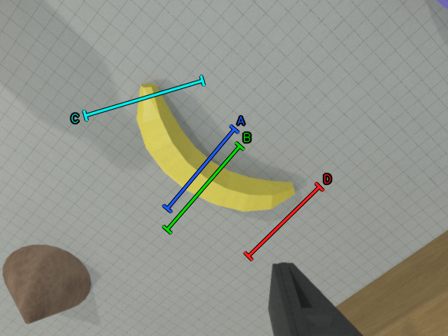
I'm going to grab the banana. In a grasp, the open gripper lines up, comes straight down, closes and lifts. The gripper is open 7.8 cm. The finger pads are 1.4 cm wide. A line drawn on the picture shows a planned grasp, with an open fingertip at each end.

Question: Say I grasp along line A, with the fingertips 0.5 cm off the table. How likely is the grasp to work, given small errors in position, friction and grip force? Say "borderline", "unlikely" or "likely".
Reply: likely
